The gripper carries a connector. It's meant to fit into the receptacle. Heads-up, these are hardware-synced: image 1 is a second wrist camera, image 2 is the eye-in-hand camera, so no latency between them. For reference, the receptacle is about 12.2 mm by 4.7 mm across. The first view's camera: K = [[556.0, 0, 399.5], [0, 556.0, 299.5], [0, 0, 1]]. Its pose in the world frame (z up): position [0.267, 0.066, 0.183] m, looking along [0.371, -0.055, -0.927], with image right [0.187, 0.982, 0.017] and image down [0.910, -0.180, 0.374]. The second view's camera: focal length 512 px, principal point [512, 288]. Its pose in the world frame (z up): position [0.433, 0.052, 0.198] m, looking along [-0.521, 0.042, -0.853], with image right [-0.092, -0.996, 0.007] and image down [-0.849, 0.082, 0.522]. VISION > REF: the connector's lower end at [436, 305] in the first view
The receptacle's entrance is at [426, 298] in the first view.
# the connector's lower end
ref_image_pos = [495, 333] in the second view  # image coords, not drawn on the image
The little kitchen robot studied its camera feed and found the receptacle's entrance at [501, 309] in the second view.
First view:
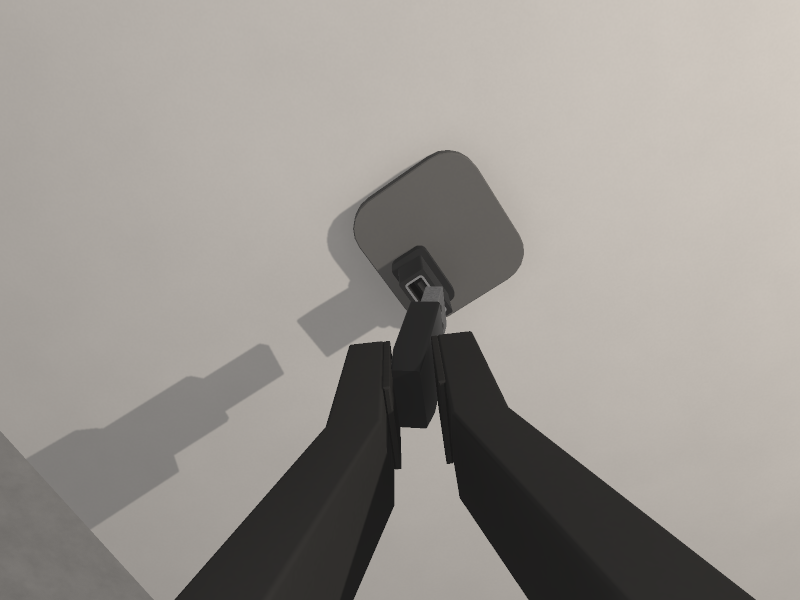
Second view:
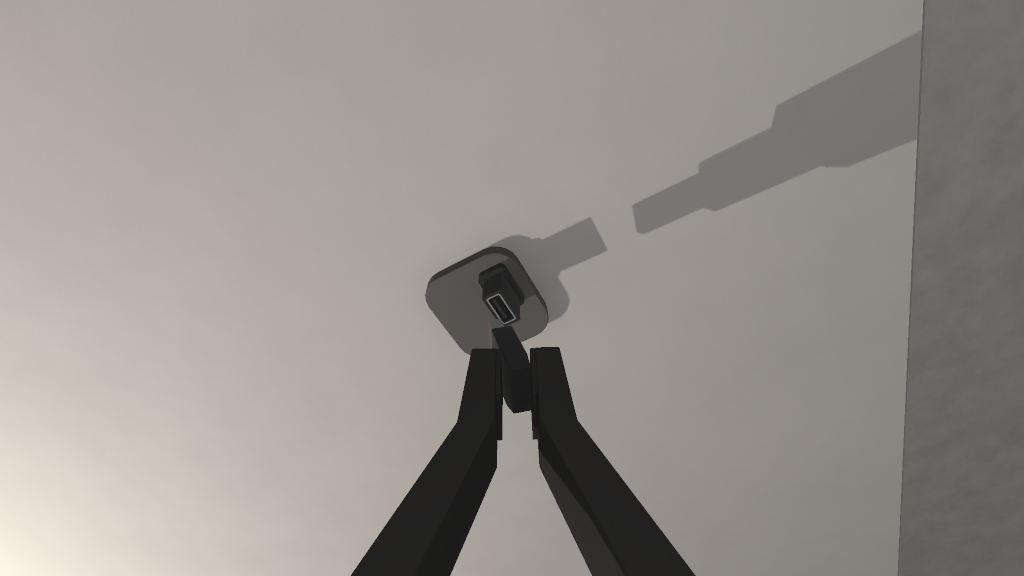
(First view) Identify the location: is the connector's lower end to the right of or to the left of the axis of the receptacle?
Right
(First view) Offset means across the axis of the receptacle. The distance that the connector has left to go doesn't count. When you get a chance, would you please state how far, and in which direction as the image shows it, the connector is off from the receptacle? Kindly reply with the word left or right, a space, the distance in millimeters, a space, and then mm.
right 2 mm
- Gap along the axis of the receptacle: 12 mm
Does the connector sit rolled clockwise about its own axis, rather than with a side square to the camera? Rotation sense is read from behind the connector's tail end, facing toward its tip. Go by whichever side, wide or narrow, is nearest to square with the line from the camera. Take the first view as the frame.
No
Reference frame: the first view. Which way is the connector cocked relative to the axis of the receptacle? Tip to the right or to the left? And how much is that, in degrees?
Right, 14 degrees
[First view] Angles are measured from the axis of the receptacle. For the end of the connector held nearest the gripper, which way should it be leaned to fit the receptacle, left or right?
right
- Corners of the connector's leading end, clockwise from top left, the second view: [488, 319], [500, 318], [502, 347], [489, 349]
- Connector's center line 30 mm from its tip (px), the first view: [415, 379]
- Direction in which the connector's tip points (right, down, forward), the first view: [0.21, -0.52, 0.83]
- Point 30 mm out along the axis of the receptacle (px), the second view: [500, 360]
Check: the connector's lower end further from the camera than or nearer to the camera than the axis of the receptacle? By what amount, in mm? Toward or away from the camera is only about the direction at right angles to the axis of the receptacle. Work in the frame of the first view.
Nearer, 2 mm
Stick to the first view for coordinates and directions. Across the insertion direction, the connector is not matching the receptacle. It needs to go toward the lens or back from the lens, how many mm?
Back from the lens, 2 mm.
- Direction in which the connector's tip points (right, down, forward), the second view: [-0.24, -0.38, 0.89]
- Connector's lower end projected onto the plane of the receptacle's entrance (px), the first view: [433, 289]
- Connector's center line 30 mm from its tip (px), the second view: [516, 378]
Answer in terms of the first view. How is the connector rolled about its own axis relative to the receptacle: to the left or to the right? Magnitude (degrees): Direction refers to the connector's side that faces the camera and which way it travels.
Right, 28 degrees
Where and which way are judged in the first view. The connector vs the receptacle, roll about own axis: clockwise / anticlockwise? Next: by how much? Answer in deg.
Clockwise, 28 degrees
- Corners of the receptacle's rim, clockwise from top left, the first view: [407, 285], [421, 276], [444, 310], [430, 318]
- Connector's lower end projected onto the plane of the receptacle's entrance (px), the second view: [495, 314]
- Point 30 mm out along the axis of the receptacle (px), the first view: [433, 346]
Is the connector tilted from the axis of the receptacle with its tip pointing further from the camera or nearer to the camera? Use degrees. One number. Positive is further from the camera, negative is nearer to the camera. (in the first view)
-7
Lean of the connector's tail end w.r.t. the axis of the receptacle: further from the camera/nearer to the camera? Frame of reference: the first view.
Further
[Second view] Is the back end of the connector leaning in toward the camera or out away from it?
toward
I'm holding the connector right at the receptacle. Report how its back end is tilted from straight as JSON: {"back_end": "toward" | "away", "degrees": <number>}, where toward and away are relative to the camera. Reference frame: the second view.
{"back_end": "toward", "degrees": 9}
